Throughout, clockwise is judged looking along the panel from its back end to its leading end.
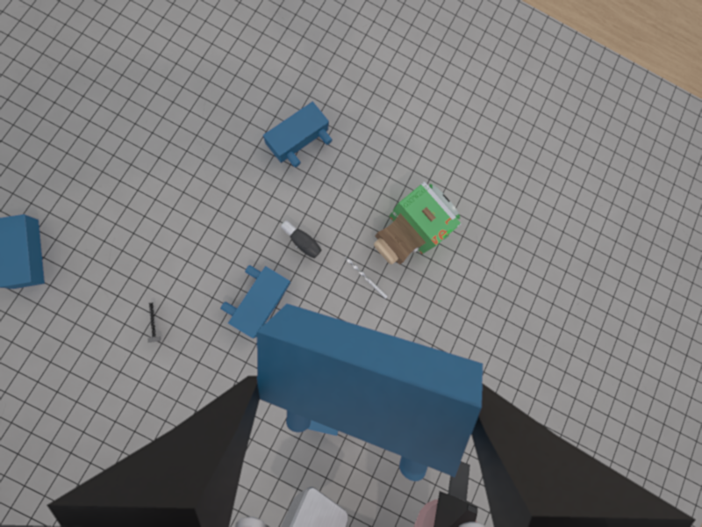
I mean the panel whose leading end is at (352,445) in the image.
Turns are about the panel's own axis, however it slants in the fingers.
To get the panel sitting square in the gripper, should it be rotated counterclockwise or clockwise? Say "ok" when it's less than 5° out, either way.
Counterclockwise
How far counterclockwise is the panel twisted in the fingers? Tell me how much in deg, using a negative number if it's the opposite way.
-19
